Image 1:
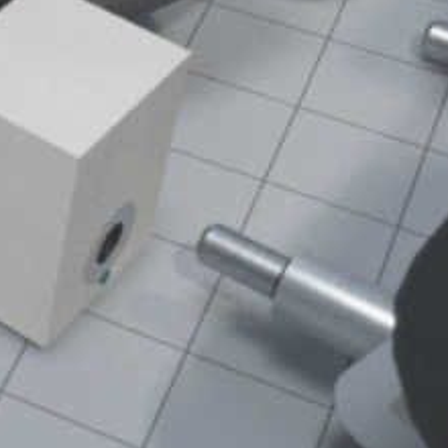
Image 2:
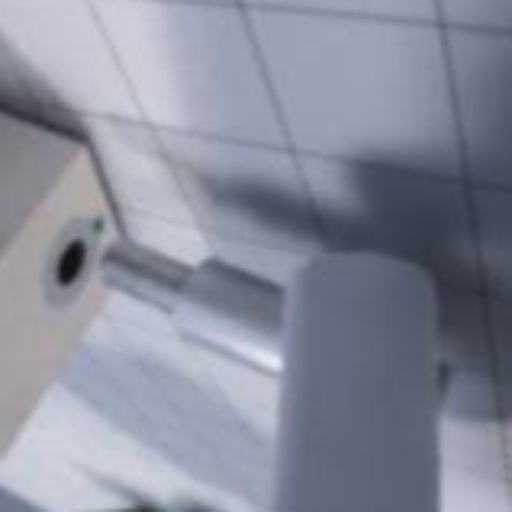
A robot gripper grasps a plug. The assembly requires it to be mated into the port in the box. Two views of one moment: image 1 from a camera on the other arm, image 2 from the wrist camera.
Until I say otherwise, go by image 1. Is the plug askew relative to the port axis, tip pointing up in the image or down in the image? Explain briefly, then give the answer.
Tip at (203, 239)
20 mm back along its center line: (363, 319)
If it were straight, that would be at (360, 324)
The difference has a component of 5.6 px up in the image
At about 8.58 px/mm, that's 5.6 / 8.58 = 0.7 mm
Its back end leans asin(0.7 / 20) = 2° that way, so its tip points down in the image
Answer: down

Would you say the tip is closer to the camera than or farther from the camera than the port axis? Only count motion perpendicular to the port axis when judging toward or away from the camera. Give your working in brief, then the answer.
Image 1: tip at (203, 239), port at (109, 243)
Image 2: tip at (110, 258), port at (71, 262)
Let g be the gap along the axis, d the offset away from image 1's camera, and s the offset downward in image 1
s ≈ -5.9 mm
In image 1 it looks 9.3 mm out along the axis: 0.96 g + 0.28 d = 9.3
In image 2 it looks -2.1 mm across the axis (down is positive): -0.93 d - 0.37 s = -2.1
Solving: g = 8.3 mm, d = 4.6 mm
Answer: farther
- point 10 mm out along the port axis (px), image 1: (183, 284)
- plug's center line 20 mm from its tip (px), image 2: (275, 330)
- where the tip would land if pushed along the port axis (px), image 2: (50, 231)
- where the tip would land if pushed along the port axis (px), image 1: (142, 207)

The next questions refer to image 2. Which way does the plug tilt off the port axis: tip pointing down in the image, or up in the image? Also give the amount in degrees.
1° up
